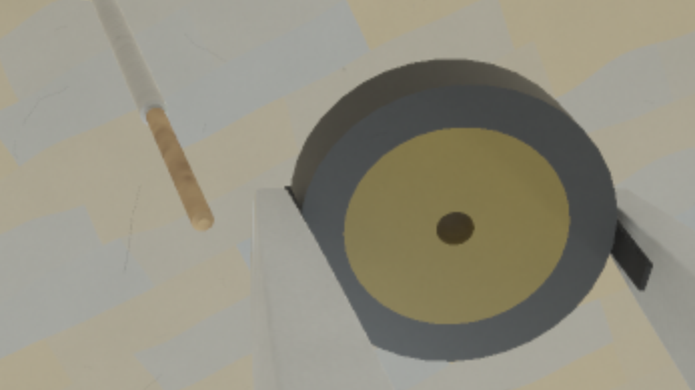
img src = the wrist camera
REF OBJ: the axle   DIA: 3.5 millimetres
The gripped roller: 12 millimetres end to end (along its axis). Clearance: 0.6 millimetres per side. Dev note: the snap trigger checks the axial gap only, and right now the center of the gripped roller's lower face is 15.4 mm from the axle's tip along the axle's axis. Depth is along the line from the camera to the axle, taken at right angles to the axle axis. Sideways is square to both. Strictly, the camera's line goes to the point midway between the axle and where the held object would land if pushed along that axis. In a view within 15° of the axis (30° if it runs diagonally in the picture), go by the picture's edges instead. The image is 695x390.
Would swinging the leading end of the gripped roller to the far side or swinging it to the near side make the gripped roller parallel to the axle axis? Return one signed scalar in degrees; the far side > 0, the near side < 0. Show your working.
If it were straight, the gripped roller would be seen about 37° from end-on
It's seen about 26° from end-on
Its back end leans 37 - 26 = 11° to the near side, so its leading end points to the far side
Answer: -11

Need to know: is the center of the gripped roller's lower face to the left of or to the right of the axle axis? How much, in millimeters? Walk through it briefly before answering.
Leading end at [435, 193], axle at [204, 224]
Gap along the axis ≈ 15.4 mm
Pushed straight on, it lands at [395, 143]
Its miss has a component of 206.1 px right
Scale that way ≈ 6.86 px/mm
Offset = 206.1 / 6.86 = 30.0 mm
Answer: Right, 30.0 mm

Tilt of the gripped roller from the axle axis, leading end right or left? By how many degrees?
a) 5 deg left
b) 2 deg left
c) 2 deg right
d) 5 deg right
d

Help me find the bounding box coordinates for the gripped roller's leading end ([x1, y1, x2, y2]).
[289, 58, 587, 319]

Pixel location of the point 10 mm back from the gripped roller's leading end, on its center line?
[452, 222]

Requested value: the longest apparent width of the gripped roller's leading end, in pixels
300 px

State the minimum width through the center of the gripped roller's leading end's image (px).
258 px

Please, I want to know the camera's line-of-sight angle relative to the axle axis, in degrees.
33 deg

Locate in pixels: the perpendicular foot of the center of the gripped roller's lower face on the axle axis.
[228, 279]

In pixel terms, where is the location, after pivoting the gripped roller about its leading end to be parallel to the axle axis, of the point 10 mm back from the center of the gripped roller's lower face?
[464, 230]
